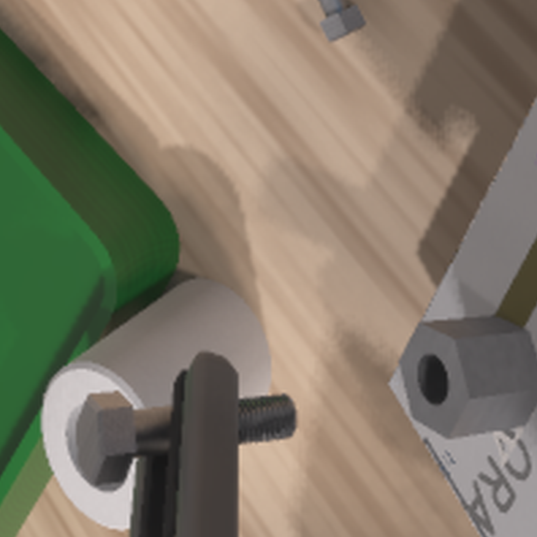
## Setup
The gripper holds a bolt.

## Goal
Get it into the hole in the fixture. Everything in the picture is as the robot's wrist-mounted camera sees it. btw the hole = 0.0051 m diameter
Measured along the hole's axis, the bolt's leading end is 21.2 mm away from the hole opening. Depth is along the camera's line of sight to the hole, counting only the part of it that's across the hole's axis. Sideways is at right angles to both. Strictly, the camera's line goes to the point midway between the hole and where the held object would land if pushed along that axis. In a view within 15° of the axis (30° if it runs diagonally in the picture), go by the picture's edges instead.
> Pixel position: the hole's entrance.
[432, 379]
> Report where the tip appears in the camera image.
[287, 415]
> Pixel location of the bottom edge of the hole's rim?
[437, 405]
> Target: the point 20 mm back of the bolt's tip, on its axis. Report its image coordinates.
[103, 437]
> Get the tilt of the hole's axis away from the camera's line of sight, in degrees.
47.9°
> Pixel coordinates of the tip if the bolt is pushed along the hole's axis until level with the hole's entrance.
[441, 394]
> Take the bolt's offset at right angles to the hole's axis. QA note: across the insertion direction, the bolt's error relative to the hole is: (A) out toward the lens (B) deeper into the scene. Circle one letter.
A
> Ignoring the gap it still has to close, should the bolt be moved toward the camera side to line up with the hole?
No
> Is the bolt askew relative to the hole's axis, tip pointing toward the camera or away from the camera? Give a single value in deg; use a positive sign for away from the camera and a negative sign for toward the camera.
-4.4
